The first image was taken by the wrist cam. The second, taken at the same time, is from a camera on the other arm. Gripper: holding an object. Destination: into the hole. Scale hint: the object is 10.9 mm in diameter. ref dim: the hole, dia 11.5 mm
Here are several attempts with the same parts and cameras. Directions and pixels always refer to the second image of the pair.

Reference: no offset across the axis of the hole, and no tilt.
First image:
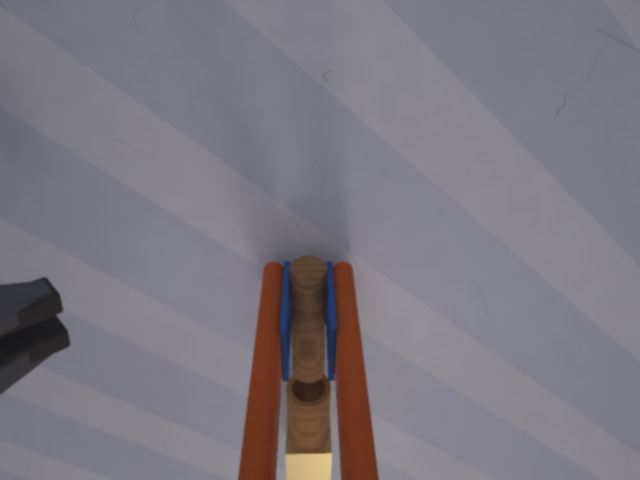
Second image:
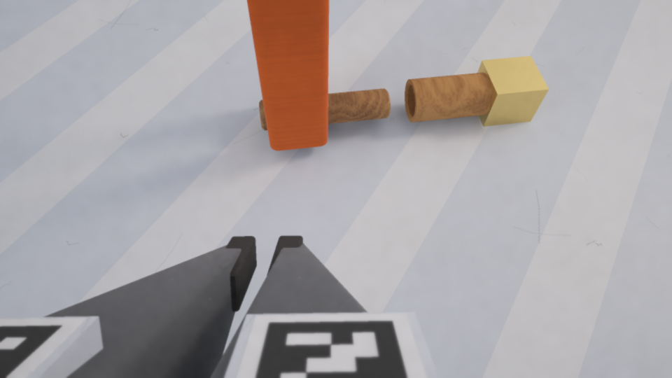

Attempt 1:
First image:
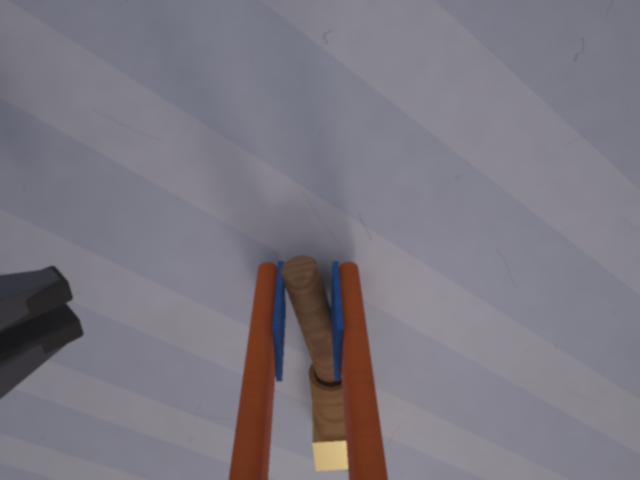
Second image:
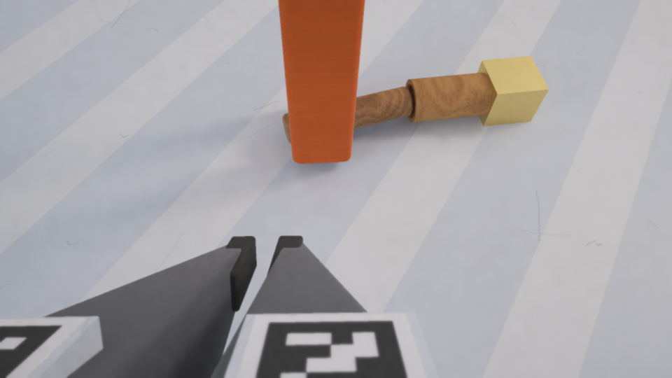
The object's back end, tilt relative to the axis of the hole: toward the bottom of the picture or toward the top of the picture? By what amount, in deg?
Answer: Down, 7°
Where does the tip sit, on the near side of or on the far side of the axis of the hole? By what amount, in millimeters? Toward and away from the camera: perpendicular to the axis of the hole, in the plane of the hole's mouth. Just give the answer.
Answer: Far side, 0.2 mm
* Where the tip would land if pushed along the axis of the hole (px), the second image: (410, 100)

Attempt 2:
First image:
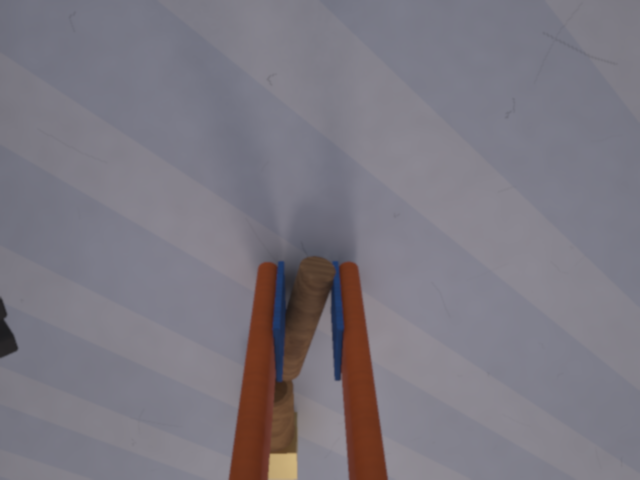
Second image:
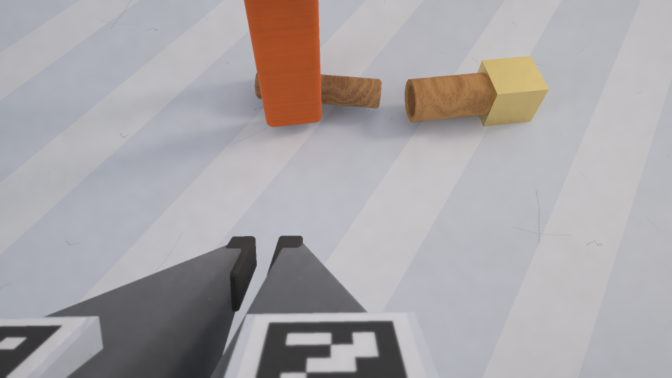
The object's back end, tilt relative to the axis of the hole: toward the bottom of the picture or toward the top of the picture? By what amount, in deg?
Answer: Up, 10°
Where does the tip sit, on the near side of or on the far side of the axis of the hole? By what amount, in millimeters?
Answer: Far side, 3.6 mm
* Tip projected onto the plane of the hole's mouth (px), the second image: (407, 91)

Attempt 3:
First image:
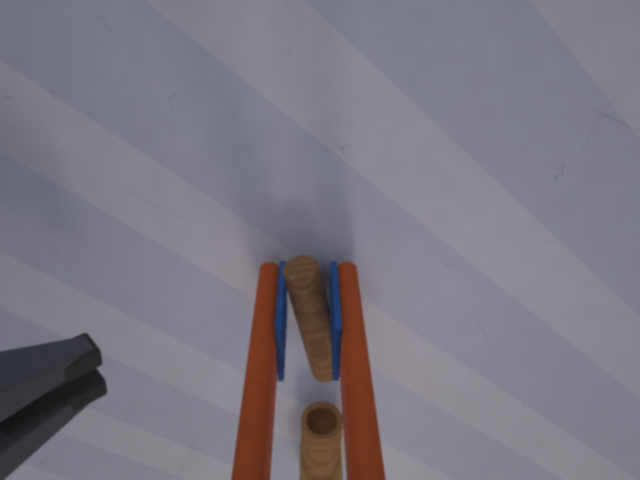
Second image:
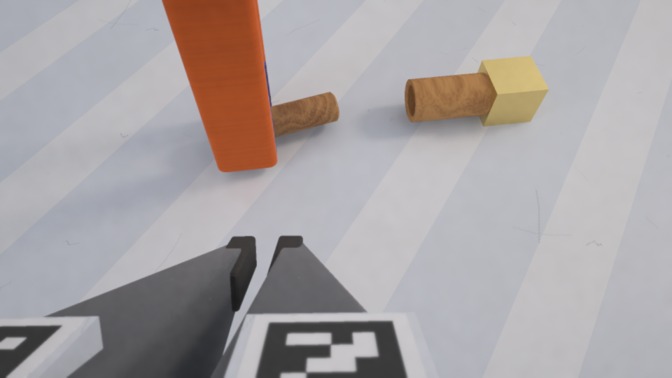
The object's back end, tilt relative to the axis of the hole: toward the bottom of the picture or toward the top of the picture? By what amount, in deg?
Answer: Down, 8°
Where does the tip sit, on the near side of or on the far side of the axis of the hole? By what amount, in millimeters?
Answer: Far side, 1.4 mm
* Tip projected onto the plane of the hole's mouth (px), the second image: (409, 98)

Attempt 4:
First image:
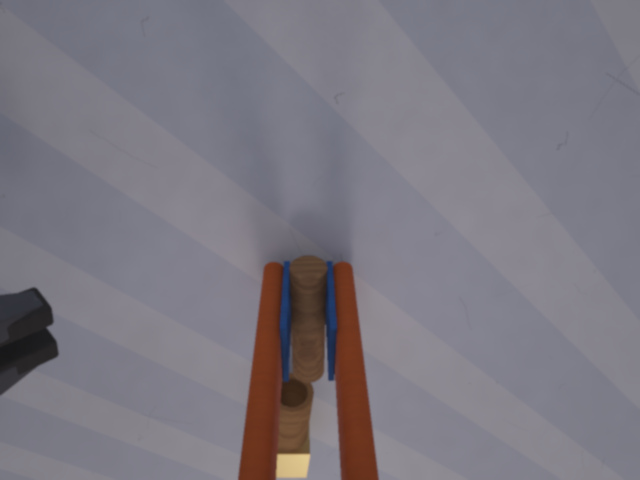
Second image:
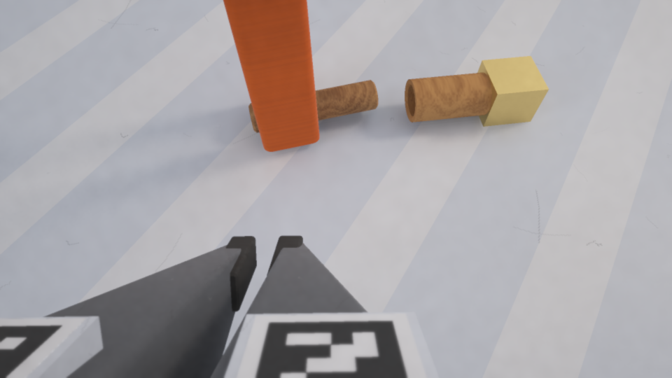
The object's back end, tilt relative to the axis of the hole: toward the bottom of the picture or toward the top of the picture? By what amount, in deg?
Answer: Down, 6°
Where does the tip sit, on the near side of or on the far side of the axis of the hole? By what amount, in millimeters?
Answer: Far side, 3.3 mm
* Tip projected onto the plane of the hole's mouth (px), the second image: (407, 91)
